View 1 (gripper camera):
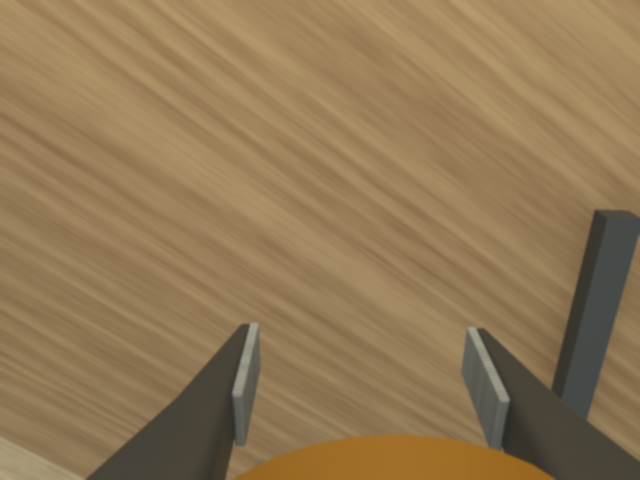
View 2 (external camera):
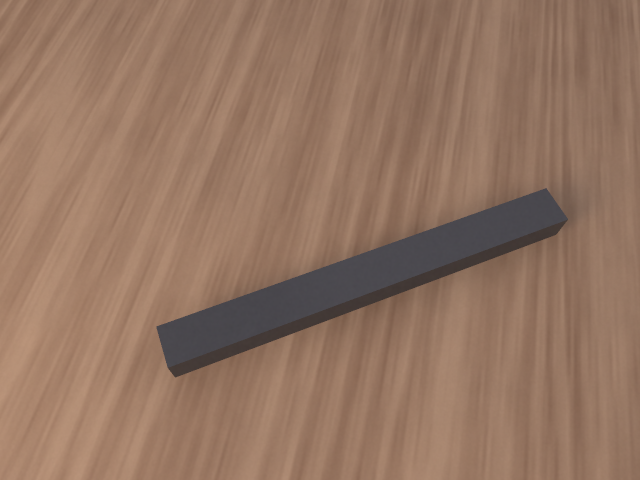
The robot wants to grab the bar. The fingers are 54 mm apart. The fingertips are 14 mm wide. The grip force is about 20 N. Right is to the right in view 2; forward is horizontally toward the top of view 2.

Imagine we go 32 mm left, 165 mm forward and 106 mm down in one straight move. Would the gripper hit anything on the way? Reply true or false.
false
